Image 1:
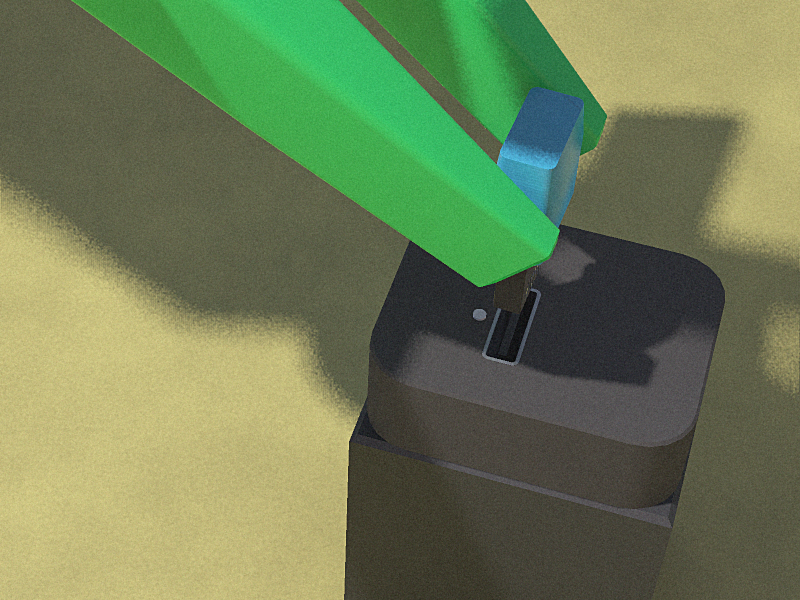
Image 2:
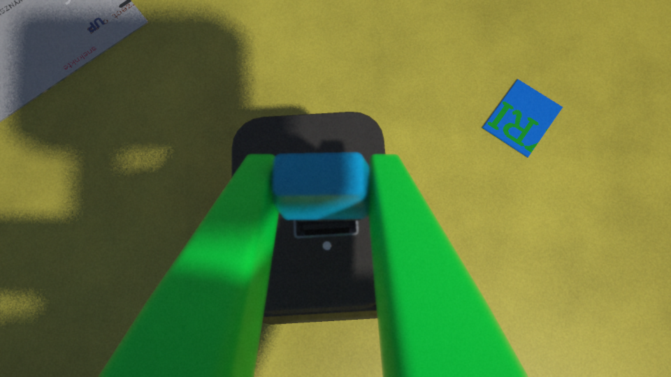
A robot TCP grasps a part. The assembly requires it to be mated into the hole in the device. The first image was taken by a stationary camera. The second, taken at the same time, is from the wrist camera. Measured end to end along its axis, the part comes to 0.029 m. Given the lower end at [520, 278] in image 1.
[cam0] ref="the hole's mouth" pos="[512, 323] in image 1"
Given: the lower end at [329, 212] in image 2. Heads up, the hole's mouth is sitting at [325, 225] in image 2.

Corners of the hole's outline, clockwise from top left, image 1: [509, 285], [538, 292], [514, 363], [485, 355]
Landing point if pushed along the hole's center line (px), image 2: [330, 223]
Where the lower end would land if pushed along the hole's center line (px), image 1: [513, 330]
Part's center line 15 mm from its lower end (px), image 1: [531, 202]

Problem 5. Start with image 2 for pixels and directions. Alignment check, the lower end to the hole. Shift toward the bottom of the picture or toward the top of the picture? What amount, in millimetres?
0.5 mm down
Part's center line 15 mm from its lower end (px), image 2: [324, 194]

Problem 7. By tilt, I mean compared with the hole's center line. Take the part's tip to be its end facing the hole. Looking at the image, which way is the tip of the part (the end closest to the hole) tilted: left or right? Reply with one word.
right

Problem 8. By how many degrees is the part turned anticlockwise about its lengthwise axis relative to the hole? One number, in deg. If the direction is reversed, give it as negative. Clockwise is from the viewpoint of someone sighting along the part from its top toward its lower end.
-3

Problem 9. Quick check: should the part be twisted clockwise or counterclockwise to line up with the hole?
counterclockwise
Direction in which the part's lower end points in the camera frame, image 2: [0.06, 0.27, 0.96]
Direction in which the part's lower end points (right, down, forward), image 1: [-0.05, 0.69, 0.73]
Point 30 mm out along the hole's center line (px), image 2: [320, 192]

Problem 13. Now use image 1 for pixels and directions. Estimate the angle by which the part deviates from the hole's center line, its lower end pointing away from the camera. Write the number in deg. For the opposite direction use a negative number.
-2
